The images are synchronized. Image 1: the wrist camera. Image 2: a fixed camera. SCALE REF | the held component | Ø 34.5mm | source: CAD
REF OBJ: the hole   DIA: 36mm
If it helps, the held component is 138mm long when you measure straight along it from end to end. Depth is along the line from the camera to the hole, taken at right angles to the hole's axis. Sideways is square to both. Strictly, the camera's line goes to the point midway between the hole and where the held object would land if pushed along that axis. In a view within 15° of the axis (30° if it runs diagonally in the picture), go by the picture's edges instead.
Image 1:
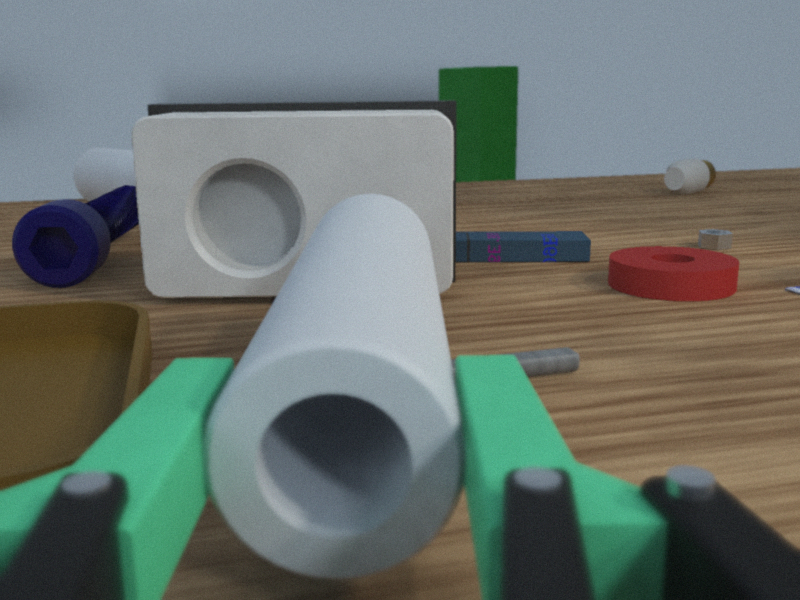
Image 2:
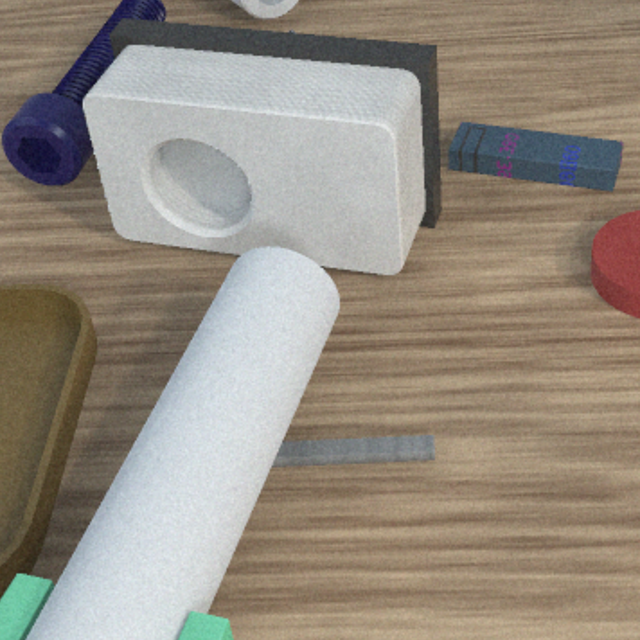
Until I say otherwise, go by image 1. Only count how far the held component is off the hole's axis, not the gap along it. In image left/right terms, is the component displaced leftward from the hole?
No
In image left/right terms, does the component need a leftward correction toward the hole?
Yes
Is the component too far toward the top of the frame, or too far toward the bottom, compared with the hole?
Too far toward the bottom
